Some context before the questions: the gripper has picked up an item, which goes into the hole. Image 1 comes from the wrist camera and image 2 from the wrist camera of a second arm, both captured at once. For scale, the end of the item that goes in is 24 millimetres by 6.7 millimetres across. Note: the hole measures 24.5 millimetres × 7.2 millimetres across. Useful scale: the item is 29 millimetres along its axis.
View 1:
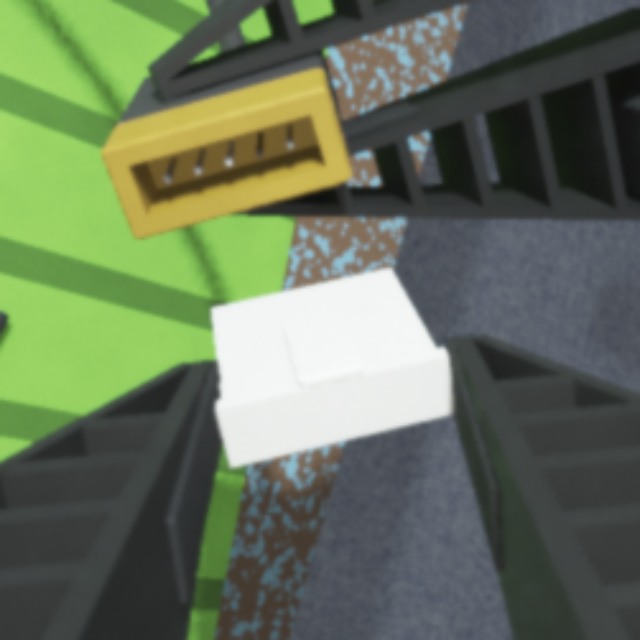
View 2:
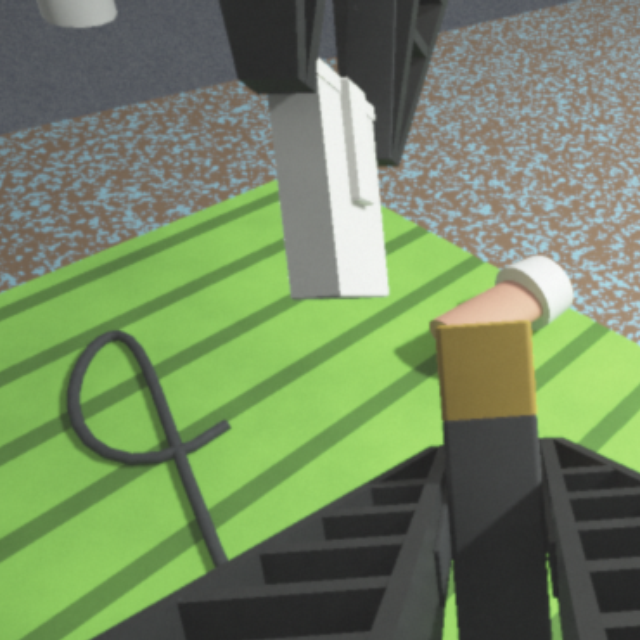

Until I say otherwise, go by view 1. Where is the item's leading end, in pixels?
[306, 310]
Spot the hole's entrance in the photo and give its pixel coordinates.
[228, 166]
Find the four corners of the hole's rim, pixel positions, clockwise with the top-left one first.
[128, 165], [310, 114], [326, 166], [147, 216]
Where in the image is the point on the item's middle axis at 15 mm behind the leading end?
[321, 356]
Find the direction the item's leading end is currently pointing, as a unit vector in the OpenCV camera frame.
[-0.21, -0.38, 0.90]
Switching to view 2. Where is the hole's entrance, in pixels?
[486, 330]
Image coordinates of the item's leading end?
[345, 298]
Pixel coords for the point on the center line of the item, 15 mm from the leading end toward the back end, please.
[334, 192]
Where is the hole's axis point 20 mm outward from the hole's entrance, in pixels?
[477, 199]
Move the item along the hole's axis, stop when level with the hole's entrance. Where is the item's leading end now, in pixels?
[348, 337]
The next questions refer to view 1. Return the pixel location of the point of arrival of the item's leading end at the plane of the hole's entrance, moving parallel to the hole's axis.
[306, 293]
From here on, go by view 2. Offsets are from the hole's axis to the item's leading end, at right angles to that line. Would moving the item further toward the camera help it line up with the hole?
No
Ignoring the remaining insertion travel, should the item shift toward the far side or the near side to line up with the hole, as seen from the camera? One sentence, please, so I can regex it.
It should shift toward the far side.
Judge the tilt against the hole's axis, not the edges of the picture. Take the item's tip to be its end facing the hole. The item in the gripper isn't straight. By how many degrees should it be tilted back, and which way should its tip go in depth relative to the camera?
6°, tip toward the camera
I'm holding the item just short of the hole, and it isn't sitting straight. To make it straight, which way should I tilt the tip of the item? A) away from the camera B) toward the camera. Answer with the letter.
B
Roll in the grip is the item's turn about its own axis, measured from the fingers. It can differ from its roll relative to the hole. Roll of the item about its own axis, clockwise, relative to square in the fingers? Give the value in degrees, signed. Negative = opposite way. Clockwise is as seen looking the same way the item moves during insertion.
-5
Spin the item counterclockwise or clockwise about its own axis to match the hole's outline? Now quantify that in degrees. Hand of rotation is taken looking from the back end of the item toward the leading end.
6 degrees counterclockwise
